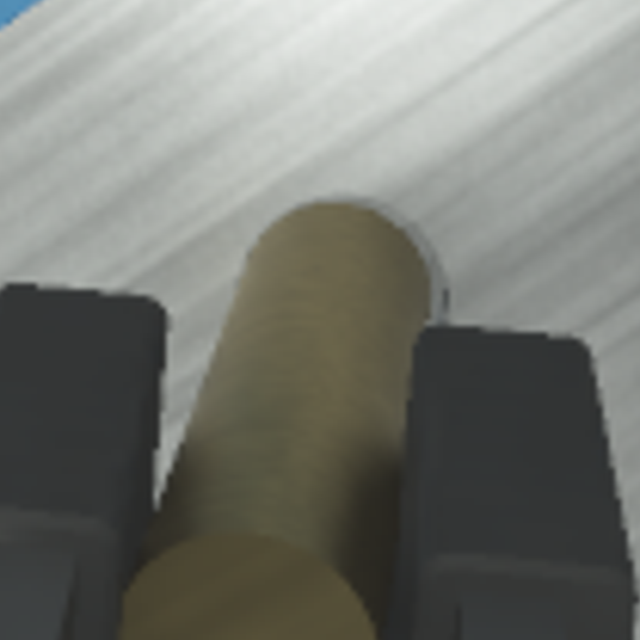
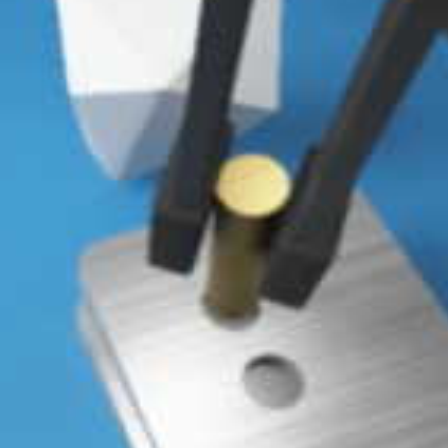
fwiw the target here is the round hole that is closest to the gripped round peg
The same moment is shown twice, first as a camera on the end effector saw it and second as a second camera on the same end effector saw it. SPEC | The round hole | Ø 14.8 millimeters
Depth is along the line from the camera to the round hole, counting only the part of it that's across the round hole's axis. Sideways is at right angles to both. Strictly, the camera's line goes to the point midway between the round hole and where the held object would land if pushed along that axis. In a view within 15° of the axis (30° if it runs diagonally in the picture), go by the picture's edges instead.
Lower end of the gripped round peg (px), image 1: (336, 292)
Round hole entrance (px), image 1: (342, 300)
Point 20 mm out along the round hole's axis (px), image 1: (342, 376)
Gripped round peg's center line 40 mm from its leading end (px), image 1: (262, 584)
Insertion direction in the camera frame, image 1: [0.02, -0.02, 1.00]
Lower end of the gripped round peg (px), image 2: (232, 296)
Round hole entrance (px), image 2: (231, 305)
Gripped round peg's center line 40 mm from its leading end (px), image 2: (248, 205)
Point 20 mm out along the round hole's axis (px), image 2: (248, 256)
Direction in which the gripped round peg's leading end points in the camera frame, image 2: [0.06, 0.37, 0.93]
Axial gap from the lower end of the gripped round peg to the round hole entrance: 0.002 m
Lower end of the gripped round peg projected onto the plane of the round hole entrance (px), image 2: (230, 301)
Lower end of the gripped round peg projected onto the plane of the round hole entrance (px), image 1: (336, 284)
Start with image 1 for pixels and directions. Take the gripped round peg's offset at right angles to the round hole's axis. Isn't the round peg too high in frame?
Yes
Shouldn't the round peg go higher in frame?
No
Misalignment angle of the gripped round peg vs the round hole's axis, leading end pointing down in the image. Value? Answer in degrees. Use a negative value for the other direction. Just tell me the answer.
-9
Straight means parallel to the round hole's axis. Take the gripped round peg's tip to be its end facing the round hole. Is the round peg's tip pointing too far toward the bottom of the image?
No
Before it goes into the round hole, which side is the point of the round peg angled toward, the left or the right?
It's angled toward the right.
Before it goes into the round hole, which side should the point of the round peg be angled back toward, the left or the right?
It should be angled back toward the left.
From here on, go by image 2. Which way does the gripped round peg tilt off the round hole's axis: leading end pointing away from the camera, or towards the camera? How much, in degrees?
Away, 9°
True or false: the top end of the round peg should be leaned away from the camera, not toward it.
True
